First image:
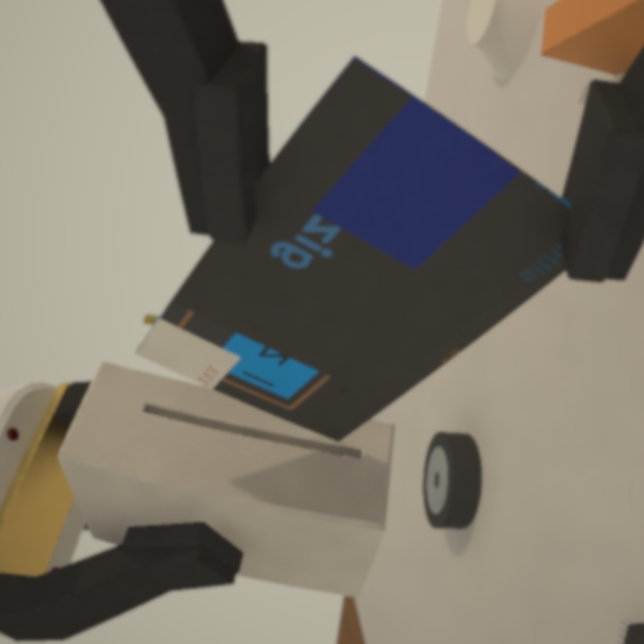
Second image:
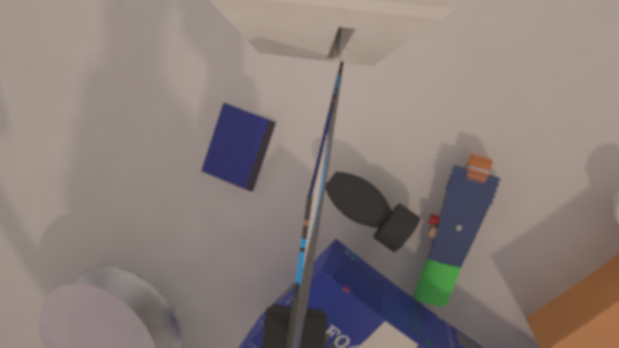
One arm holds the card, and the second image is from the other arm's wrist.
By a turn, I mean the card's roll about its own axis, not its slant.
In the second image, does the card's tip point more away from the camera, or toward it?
Toward
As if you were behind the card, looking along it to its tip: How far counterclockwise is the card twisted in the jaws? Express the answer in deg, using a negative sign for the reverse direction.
5
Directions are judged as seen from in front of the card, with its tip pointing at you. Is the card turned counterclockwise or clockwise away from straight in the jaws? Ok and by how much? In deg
Clockwise, 5°
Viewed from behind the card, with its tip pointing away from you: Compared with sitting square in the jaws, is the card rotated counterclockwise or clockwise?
Counterclockwise
